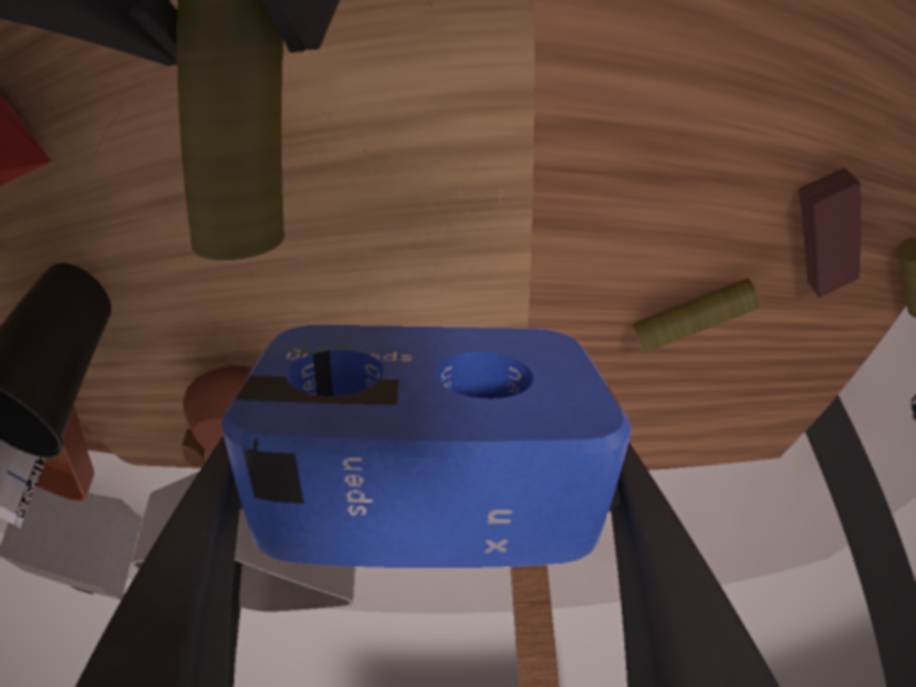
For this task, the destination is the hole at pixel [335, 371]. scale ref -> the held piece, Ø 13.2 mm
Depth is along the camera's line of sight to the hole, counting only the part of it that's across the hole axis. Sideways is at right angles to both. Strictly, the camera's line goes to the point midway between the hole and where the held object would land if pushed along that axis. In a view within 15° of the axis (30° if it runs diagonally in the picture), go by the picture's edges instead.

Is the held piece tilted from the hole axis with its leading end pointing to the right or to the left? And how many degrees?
0 degrees
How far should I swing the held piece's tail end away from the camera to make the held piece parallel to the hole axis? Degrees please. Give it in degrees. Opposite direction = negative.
10
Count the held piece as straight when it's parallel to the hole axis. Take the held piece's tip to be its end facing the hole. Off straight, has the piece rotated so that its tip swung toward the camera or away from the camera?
Away from the camera
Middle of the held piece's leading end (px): (238, 240)
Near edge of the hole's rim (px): (342, 395)
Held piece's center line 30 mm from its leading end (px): (231, 14)
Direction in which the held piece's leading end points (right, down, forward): [-0.11, 0.82, 0.55]
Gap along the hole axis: 19.8 mm
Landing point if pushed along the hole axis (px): (253, 369)
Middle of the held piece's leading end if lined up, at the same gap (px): (328, 238)
